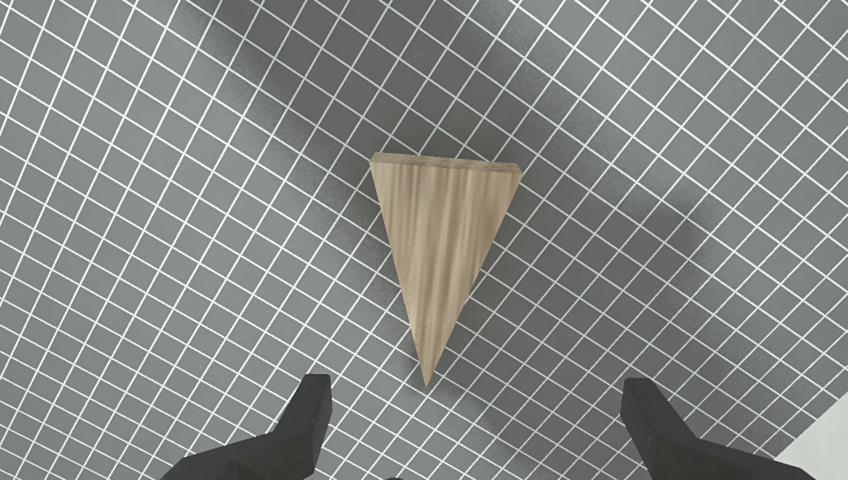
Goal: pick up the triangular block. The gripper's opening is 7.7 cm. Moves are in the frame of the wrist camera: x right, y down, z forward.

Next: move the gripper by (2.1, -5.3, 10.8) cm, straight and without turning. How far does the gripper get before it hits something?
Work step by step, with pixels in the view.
Path of the gripper's tip: (475, 396) to (499, 215)
Height above the table: 13.6 cm to 1.7 cm
After 11.5 cm, a finger hits the triangular block at (410, 234).
Answer: About 11.5 cm

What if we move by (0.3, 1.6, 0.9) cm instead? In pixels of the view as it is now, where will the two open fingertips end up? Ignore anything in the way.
(346, 441) and (620, 445)

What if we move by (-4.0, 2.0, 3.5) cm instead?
(227, 425) and (461, 428)

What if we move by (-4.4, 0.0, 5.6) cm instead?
(236, 351) and (445, 353)

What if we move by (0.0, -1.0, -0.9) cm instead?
(325, 363) and (635, 367)
